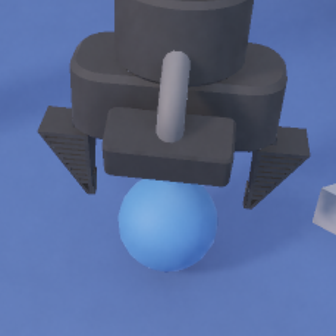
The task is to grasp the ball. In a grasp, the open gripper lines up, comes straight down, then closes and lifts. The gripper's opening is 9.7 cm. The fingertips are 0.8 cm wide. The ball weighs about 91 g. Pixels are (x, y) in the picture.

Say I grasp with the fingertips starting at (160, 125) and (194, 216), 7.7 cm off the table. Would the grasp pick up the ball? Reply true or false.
false
